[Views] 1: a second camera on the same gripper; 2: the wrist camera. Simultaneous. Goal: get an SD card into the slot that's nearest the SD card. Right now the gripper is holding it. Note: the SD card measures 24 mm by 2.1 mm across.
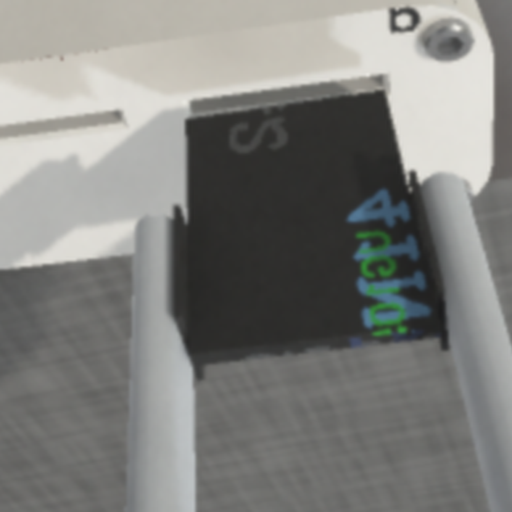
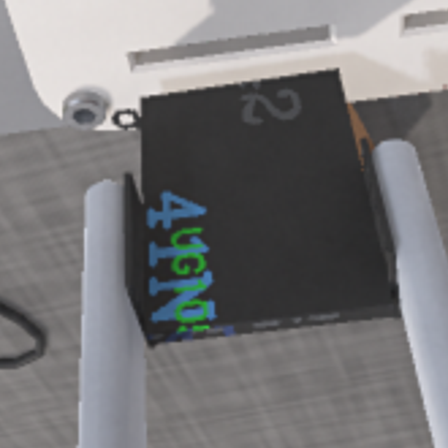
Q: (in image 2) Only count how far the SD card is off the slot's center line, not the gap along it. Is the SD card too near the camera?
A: No

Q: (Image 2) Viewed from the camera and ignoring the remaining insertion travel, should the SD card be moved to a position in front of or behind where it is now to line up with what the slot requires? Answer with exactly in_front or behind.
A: in_front

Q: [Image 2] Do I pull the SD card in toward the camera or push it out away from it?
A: Pull it in toward the camera, 2.4 mm.
